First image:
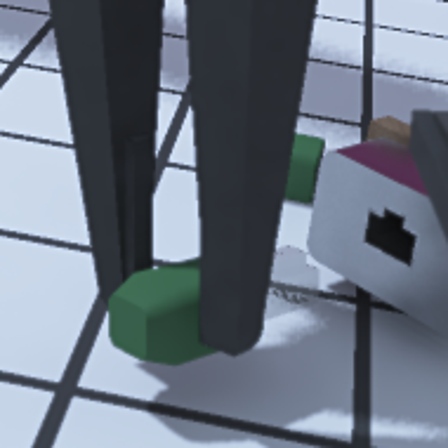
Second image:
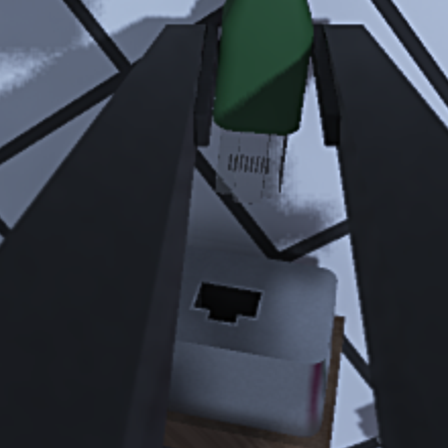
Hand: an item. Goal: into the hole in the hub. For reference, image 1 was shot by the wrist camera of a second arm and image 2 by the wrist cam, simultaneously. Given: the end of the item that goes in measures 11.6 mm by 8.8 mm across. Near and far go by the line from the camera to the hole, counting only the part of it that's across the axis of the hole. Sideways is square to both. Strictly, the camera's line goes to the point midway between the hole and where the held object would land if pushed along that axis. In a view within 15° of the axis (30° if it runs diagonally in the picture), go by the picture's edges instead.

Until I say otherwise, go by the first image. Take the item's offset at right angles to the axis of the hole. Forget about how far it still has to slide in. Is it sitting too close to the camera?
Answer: No
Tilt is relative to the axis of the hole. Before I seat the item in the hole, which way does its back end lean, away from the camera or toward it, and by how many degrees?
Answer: Away from the camera, by 3 degrees.
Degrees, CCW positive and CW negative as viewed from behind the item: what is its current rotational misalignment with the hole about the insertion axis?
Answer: 11°
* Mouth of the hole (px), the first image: (389, 238)
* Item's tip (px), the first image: (297, 276)
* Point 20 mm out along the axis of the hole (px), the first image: (323, 262)
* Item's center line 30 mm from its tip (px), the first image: (172, 313)
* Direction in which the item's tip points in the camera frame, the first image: [0.77, -0.09, 0.63]
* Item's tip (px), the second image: (247, 185)
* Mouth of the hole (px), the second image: (228, 299)
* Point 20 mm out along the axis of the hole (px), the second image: (230, 211)
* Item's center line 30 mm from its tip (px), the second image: (265, 37)
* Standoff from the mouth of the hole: 24.0 mm
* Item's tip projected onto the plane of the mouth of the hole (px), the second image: (243, 290)
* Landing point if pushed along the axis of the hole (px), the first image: (378, 247)
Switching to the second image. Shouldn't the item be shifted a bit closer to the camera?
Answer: Yes
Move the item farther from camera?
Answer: No
